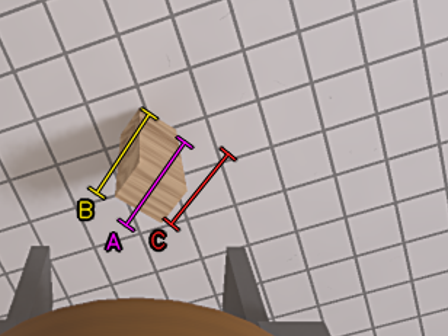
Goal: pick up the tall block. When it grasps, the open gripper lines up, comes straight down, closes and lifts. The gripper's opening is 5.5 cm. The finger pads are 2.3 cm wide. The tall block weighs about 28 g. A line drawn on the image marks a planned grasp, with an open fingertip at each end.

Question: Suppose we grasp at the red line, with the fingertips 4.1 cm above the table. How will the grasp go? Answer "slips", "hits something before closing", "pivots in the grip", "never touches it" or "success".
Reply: never touches it
